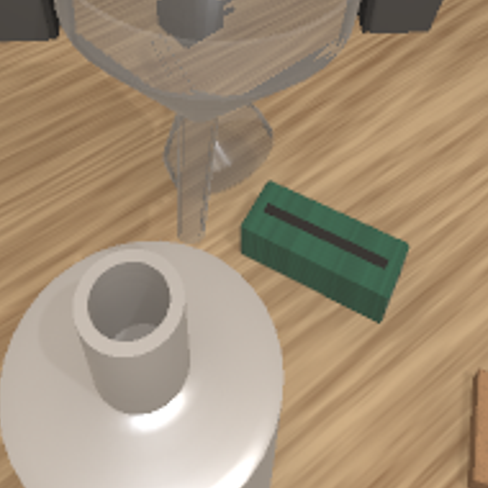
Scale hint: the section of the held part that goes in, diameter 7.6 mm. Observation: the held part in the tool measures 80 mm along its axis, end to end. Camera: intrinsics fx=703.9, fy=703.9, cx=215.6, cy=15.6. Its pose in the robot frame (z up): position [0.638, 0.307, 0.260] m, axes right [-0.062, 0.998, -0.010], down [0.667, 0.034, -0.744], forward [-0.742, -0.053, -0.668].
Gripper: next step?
Tilt the held part's upper end 4 degrees left, pivoting on its lower end. Move the held part 14.8 mm left and 12.3 mm toward the camera. Then push it straight in.
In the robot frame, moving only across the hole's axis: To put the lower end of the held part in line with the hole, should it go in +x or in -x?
+x
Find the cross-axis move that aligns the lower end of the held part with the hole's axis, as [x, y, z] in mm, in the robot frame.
[15.4, -11.5, 0.0]
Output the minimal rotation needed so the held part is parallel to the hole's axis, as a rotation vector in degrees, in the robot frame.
[4, 0, 0]
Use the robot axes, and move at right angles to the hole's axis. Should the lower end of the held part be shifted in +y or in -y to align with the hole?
-y
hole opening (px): (129,299)
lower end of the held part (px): (190,232)
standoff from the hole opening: 1.6 mm
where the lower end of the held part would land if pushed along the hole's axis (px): (191,236)
